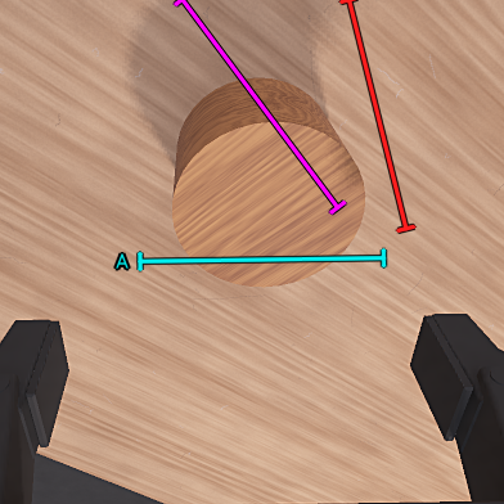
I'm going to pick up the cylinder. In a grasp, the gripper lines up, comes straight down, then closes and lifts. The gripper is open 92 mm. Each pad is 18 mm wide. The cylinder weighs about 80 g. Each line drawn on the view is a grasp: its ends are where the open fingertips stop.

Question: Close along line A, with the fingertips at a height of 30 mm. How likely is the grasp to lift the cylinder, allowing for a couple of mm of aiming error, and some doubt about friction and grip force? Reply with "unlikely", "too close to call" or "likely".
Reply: unlikely
